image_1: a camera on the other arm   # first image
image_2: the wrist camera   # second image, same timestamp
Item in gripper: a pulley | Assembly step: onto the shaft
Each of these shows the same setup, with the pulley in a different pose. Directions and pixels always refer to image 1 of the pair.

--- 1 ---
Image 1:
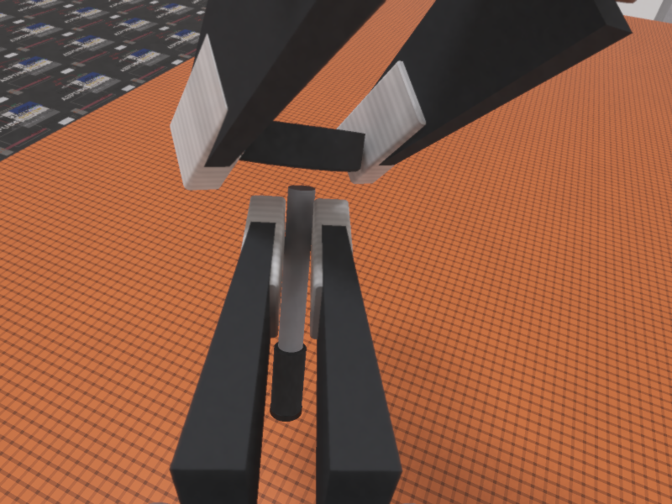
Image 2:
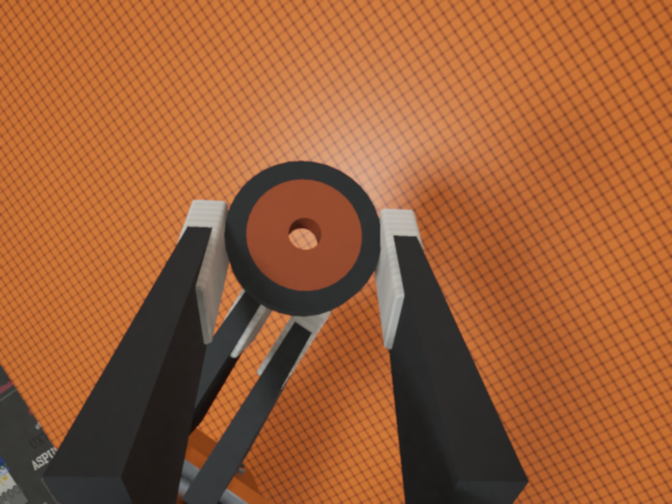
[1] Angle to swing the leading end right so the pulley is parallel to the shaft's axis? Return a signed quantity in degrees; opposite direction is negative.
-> 2
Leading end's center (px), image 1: (286, 161)
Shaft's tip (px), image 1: (301, 187)
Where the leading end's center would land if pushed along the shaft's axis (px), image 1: (285, 185)

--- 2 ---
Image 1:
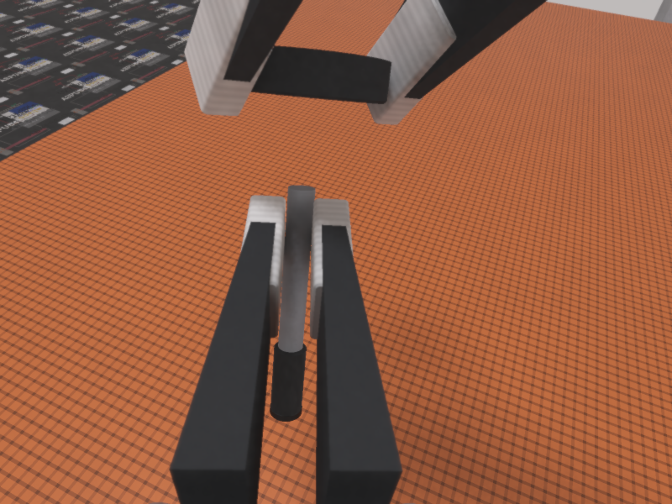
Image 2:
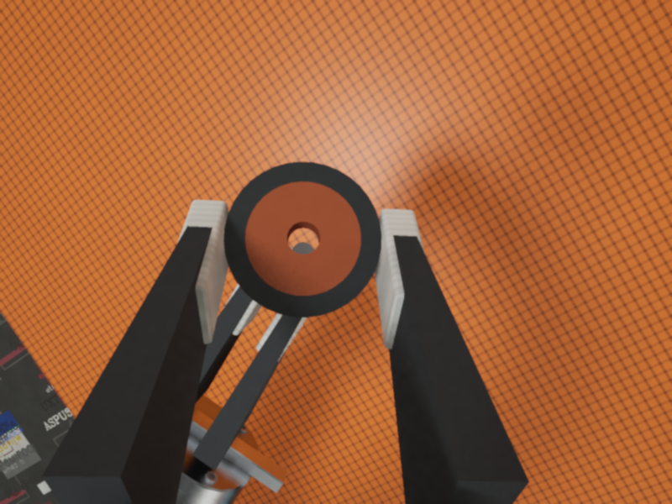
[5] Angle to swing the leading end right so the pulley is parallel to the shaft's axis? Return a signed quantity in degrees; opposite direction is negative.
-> 0
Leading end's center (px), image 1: (308, 96)
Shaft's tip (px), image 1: (301, 187)
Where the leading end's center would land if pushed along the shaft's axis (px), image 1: (301, 187)

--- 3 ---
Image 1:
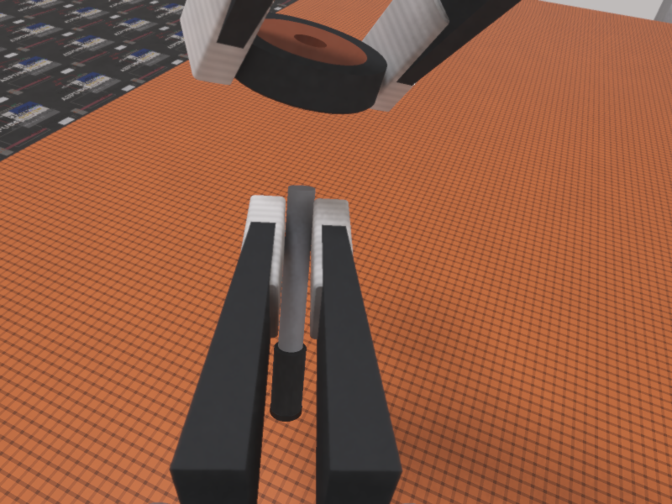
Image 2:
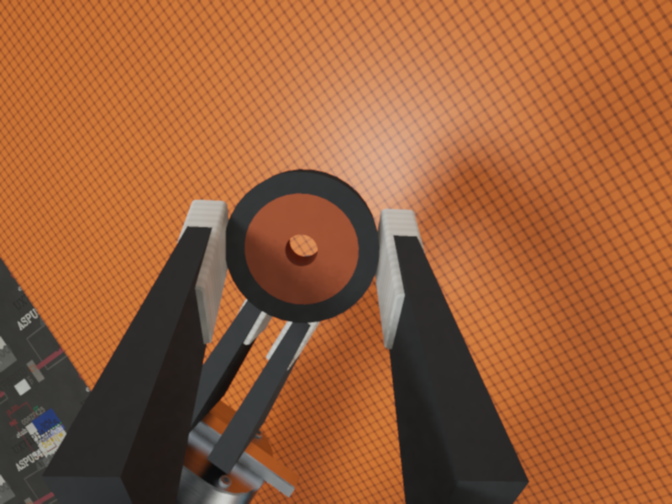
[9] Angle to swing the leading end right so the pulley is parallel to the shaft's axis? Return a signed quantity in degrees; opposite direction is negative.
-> 10
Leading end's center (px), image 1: (301, 79)
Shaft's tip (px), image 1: (301, 187)
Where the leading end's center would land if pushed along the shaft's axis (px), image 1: (294, 184)
